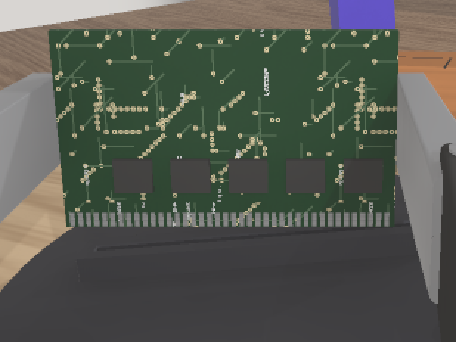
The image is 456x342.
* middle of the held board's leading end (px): [231, 226]
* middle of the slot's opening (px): [254, 235]
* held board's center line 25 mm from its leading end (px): [227, 132]
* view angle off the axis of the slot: 61°
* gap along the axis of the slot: 5.6 mm
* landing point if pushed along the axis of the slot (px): [233, 246]
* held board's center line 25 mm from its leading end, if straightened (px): [220, 131]
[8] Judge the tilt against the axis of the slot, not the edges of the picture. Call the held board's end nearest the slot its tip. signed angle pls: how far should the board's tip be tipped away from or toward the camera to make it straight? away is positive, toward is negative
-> -2°
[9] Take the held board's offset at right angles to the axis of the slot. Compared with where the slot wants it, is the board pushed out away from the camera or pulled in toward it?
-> Pulled in
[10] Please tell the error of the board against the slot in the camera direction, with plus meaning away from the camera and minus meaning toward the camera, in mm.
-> -3.6 mm
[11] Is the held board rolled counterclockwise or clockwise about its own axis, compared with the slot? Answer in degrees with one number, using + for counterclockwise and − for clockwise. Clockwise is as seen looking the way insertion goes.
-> -1
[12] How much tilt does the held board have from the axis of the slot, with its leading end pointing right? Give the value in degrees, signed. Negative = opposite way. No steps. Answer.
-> -4
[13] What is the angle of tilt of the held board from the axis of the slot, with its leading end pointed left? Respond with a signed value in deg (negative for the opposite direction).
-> 4
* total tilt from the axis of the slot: 5°
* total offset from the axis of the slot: 6.7 mm
